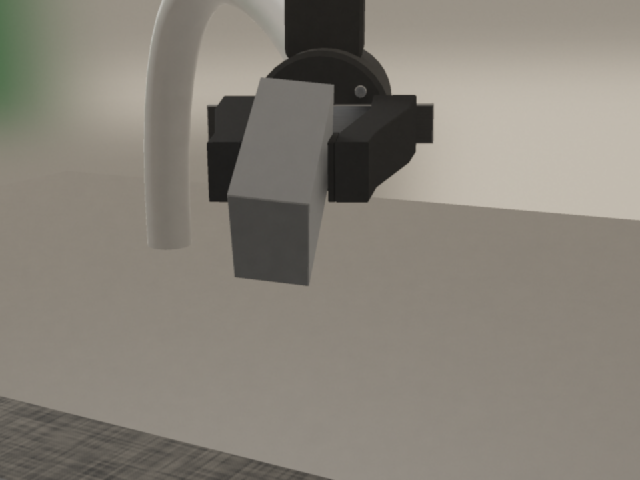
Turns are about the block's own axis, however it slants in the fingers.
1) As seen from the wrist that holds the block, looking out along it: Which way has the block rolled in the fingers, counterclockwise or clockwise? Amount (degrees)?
Counterclockwise, 4°

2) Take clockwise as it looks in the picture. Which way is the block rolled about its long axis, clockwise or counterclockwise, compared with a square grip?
Clockwise

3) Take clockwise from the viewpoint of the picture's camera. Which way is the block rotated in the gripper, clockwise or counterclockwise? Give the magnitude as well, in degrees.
Clockwise, 4°

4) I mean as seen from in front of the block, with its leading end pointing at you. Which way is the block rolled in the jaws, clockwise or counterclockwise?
Clockwise
